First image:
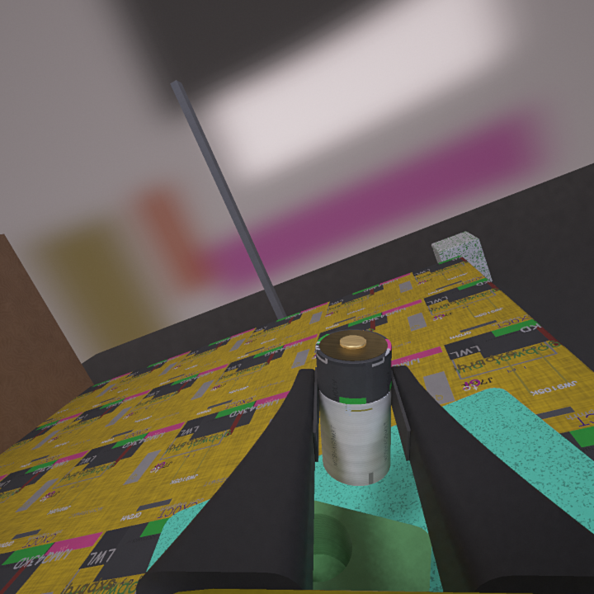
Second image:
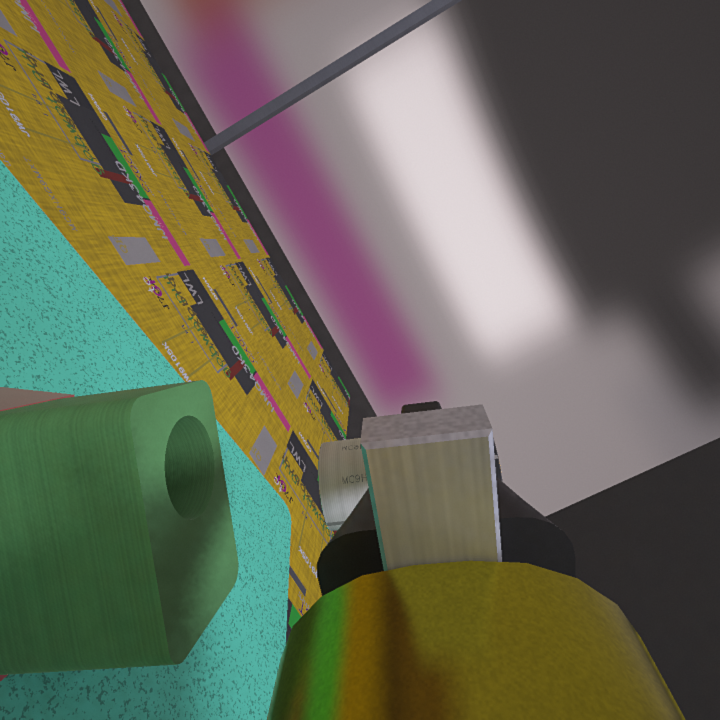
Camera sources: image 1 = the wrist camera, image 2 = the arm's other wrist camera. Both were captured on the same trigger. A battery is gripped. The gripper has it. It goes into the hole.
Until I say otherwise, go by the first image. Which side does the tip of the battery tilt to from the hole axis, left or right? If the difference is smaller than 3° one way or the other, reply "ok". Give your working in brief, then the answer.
Tip at (356, 460)
50 mm back along its center line: (353, 344)
If it were straight, that would be at (353, 345)
The difference has a component of 0.3 px right
At about 2.93 px/mm, that's 0.3 / 2.93 = 0.1 mm
Its rear end leans asin(0.1 / 50) = 0° that way
=> ok

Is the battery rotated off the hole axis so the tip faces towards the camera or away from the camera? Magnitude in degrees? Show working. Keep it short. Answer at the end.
If it were straight, the battery would be seen about 46° from end-on
It's seen about 48° from end-on
Its rear end leans 48 - 46 = 2° away from the camera, so its tip points towards the camera
=> Towards, 2°

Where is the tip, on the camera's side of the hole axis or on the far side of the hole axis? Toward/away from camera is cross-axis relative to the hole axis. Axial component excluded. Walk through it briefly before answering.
The first image: tip at (356, 460), hole at (316, 544)
The second image: tip at (326, 485), hole at (192, 466)
Let g be the gap along the axis, d the offset away from the first image's camera, and s the offset to the right in the first image
s ≈ 17.4 mm
In the first image it looks 26.4 mm out along the axis: 0.6 g + 0.8 d - 0.06 s = 26.4
In the second image it looks 38.1 mm out along the axis: 0.89 g + 0.39 d + 0.24 s = 38.1
Solving: g = 34.4 mm, d = 8.5 mm
=> Far side

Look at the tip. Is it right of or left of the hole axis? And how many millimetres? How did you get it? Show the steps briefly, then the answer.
Tip at (356, 460), hole at (316, 544)
Gap along the axis ≈ 34.3 mm
Pushed straight in, it lands at (357, 524)
Its miss has a component of 42.6 px right
Scale that way ≈ 2.45 px/mm
Offset = 42.6 / 2.45 = 17.4 mm
=> Right, 17.4 mm
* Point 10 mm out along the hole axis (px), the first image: (314, 526)
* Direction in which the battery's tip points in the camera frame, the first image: [0.07, 0.94, 0.33]
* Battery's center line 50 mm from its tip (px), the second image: (493, 466)
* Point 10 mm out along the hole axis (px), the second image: (226, 462)
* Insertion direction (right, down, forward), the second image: [-0.99, 0.13, 0.11]
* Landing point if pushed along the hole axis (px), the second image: (219, 496)
